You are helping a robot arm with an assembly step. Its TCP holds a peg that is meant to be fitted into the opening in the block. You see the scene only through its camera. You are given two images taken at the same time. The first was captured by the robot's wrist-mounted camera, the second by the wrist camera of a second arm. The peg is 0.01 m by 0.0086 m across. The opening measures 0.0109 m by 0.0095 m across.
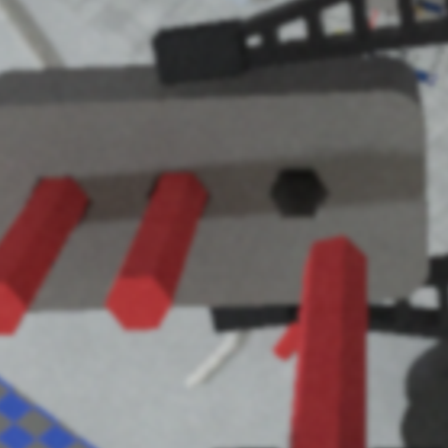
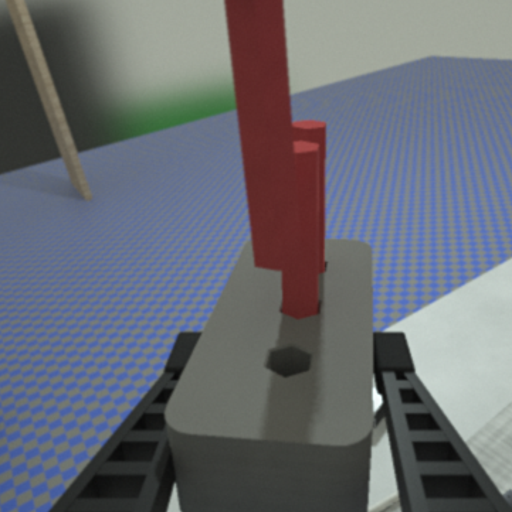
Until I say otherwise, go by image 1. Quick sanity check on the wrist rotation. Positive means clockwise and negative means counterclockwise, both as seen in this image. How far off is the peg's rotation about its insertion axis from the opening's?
-11°
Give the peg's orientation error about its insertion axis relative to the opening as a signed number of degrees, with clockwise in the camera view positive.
-11°
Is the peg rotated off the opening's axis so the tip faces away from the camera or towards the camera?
Towards
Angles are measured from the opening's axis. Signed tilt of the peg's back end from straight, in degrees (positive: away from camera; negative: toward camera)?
+3°
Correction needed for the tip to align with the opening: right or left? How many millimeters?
7.0 mm left
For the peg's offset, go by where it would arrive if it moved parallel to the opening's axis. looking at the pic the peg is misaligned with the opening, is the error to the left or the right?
to the right
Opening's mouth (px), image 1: [298, 193]
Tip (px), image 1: [335, 262]
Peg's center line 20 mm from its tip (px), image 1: [332, 328]
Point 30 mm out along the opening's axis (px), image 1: [289, 264]
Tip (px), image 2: [278, 258]
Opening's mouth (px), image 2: [289, 359]
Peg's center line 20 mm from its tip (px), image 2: [268, 153]
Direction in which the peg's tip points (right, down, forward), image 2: [0.06, 0.91, 0.41]
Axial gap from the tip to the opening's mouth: 28.7 mm
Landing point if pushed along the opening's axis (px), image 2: [282, 381]
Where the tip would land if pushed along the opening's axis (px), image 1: [338, 194]
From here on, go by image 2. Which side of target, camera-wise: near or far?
Near.
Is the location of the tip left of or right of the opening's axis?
Left
